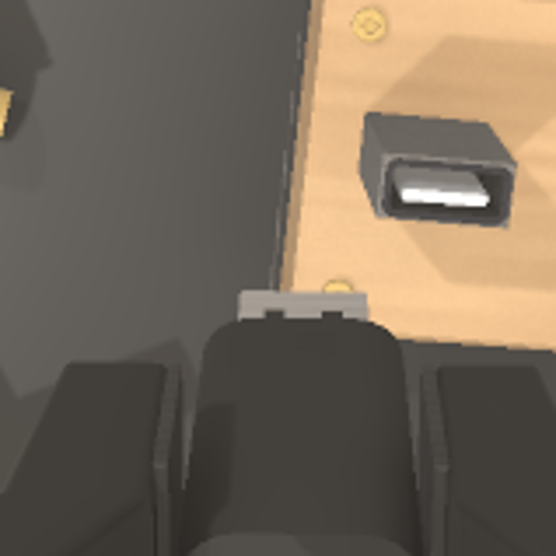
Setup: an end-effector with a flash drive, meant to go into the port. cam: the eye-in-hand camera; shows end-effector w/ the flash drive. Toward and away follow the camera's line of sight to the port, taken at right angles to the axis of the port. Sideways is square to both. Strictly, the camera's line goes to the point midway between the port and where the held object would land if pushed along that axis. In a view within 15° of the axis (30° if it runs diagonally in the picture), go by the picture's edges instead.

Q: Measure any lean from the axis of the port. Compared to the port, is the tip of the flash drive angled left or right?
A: Right.
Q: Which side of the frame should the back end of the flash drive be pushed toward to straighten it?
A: Right
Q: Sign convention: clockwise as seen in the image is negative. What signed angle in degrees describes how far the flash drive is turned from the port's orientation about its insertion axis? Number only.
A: 6
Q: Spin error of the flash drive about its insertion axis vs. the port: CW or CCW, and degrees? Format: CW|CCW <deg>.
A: CCW 6
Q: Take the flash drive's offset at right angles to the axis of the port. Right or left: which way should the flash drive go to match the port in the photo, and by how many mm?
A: Right, 18.1 mm
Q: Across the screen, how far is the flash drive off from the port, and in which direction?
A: 18.1 mm to the left
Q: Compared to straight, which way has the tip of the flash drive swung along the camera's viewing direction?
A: Toward the camera
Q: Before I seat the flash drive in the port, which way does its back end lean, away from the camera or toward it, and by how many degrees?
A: Away from the camera, by 2 degrees.
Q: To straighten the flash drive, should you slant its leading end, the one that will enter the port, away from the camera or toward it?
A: away
